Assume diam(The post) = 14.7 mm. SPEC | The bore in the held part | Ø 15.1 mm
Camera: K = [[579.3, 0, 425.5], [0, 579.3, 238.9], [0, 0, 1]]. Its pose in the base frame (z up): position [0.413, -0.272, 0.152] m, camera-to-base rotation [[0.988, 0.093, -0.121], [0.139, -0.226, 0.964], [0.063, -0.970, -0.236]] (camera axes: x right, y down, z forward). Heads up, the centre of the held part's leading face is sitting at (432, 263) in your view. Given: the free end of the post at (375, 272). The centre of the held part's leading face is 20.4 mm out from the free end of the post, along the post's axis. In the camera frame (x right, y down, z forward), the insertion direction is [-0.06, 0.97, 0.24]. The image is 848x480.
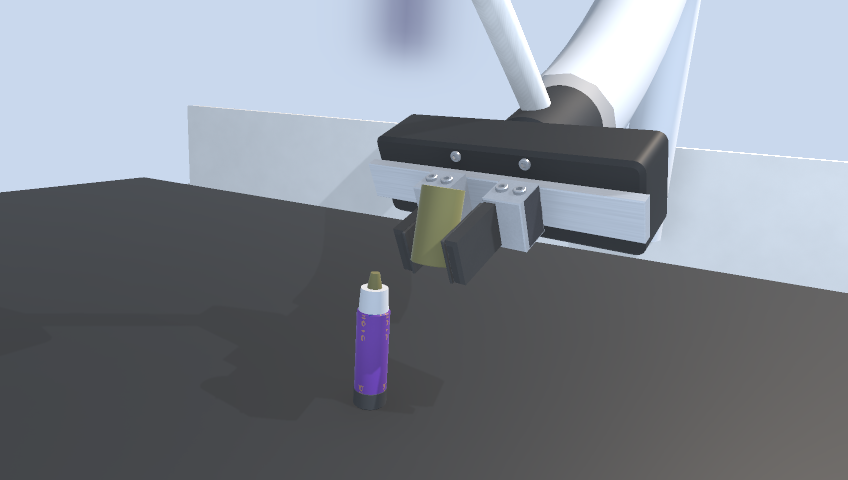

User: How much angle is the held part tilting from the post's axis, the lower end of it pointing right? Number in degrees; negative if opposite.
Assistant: -5.0
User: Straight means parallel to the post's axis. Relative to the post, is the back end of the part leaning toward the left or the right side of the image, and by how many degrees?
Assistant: Toward the right side, 5.0 degrees
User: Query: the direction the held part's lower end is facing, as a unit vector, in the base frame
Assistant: [-0.06, -0.14, -0.99]
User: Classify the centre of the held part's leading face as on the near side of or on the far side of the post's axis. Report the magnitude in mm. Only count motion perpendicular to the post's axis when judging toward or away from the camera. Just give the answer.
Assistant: near side, 49.8 mm
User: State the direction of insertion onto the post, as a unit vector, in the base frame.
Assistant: [0.00, 0.00, -1.00]
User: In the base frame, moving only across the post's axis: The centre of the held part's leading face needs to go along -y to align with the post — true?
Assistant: no
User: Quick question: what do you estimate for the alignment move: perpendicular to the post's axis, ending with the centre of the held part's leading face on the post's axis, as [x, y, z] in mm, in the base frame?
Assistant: [-32.1, 45.1, 0.0]
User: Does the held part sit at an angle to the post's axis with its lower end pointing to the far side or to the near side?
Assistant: near side
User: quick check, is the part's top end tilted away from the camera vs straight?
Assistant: yes
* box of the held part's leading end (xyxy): [410, 259, 453, 267]
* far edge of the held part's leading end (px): (430, 260)
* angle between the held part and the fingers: 56.7°
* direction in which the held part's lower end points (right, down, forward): [-0.15, 0.98, 0.10]
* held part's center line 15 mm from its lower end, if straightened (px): (434, 225)
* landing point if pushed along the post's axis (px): (428, 312)
